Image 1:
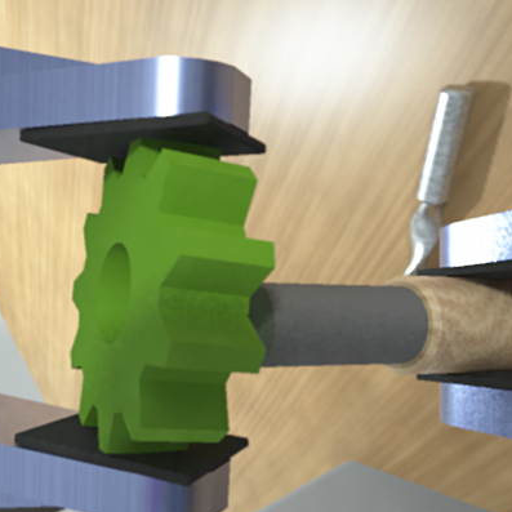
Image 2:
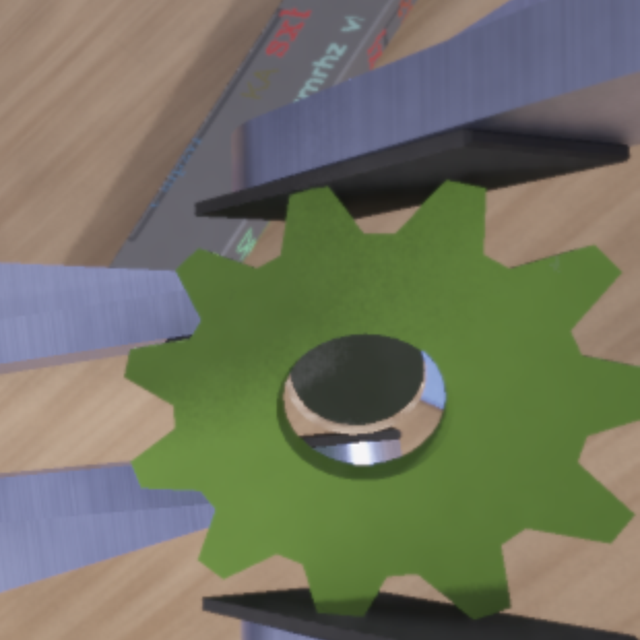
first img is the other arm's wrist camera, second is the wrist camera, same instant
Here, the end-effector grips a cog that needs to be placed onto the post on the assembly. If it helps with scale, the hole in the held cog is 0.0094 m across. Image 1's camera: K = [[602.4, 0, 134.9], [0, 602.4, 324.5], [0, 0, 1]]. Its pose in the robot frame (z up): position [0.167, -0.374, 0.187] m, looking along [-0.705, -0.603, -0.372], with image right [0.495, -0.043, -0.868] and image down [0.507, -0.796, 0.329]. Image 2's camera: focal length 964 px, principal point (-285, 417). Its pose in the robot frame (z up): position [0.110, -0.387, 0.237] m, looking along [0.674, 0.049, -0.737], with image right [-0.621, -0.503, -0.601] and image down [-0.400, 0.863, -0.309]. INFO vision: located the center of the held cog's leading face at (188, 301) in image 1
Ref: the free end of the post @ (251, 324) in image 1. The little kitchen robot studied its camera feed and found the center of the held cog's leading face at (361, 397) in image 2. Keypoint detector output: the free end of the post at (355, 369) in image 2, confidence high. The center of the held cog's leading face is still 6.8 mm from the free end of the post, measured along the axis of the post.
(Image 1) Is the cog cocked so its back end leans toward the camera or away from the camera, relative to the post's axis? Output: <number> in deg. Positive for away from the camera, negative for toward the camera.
-1
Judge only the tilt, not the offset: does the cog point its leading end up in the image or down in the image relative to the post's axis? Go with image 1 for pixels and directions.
down
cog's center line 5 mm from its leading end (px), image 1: (140, 296)
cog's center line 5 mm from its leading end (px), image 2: (361, 403)
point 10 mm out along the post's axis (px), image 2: (356, 364)
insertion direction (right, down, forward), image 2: [0.55, -0.01, 0.84]
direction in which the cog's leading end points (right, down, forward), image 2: [0.55, -0.10, 0.83]
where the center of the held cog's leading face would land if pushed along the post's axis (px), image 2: (360, 397)
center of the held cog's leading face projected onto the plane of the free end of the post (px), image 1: (251, 302)
